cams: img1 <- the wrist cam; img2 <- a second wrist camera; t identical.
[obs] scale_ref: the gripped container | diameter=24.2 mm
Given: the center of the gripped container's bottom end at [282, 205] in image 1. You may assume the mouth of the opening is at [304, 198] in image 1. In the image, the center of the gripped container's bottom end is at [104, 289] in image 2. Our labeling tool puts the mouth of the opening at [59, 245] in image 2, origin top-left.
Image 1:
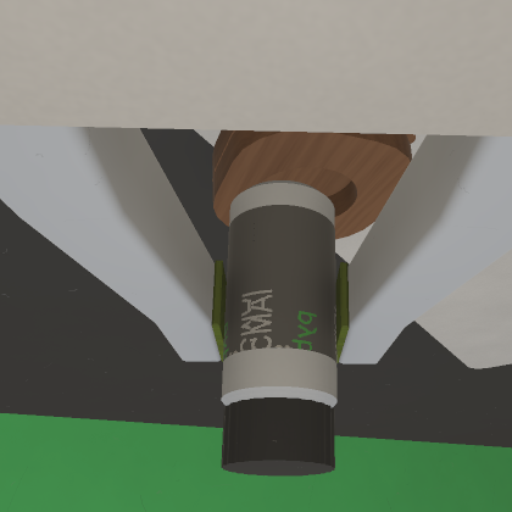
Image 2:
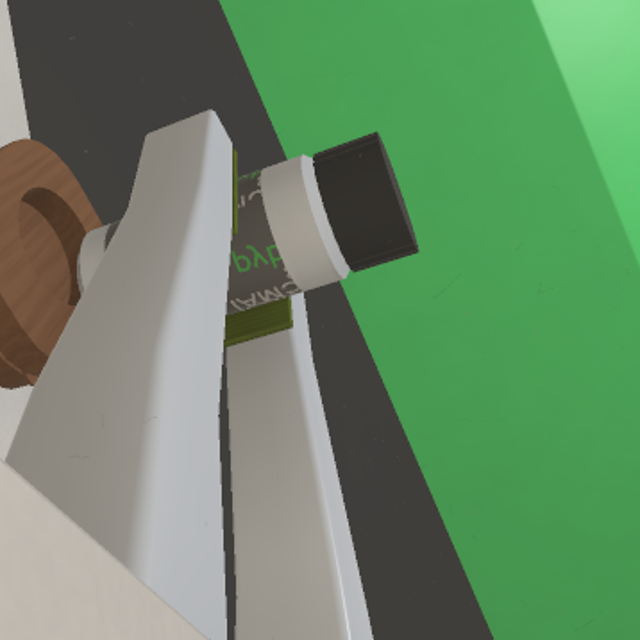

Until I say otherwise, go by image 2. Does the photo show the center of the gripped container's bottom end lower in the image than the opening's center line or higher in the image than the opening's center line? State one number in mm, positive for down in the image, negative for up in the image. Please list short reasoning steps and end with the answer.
Leading end at [104, 289], opening at [59, 245]
Gap along the axis ≈ 8.8 mm
Pushed straight in, it lands at [68, 304]
Its miss has a component of 57.1 px down in the image
Scale that way ≈ 4.8 px/mm
Offset = 57.1 / 4.8 = 11.9 mm
So: +11.9
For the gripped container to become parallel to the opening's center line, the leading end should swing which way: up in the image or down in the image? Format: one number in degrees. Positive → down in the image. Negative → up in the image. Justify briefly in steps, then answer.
Leading end at [104, 289]
50 mm back along its center line: [340, 210]
If it were straight, that would be at [334, 196]
The difference has a component of 15.9 px down in the image
At about 5.47 px/mm, that's 15.9 / 5.47 = 2.9 mm
Its rear end leans asin(2.9 / 50) = 3° that way, so its leading end points up in the image
So: +3
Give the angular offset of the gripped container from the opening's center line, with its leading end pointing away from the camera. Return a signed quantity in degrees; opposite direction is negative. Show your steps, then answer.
If it were straight, the gripped container would be seen about 62° from end-on
It's seen about 64° from end-on
Its rear end leans 64 - 62 = 2° away from the camera, so its leading end points toward the camera
So: -2
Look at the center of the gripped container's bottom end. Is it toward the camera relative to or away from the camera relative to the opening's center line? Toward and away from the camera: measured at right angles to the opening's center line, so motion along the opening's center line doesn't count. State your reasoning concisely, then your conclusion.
Image 2: leading end at [104, 289], opening at [59, 245]
Image 1: leading end at [282, 205], opening at [304, 198]
Let g be the gap along the axis, d the offset away from image 2's camera, and s the offset downward in image 2
s ≈ 11.9 mm
In image 2 it looks 4.4 mm out along the axis: 0.87 g + 0.49 d - 0.02 s = 4.4
In image 1 it looks -5.2 mm across the axis (right is positive): -0.64 d - 0.77 s = -5.2
Solving: g = 8.8 mm, d = -6.2 mm
So: toward
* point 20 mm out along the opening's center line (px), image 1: [309, 269]
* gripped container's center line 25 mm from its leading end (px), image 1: [280, 304]
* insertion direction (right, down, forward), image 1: [-0.05, -0.95, 0.30]
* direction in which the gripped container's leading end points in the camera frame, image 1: [0.01, -0.95, 0.31]
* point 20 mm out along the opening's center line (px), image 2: [140, 211]
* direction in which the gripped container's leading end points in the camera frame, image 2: [-0.91, 0.32, 0.26]
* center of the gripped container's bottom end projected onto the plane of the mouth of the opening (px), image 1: [280, 172]
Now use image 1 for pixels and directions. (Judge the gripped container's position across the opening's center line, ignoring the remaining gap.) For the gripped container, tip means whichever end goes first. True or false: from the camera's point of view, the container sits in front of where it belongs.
True
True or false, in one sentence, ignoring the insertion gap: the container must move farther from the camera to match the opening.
True, it must move farther from the camera.
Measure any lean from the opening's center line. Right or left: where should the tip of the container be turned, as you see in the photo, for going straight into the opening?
left
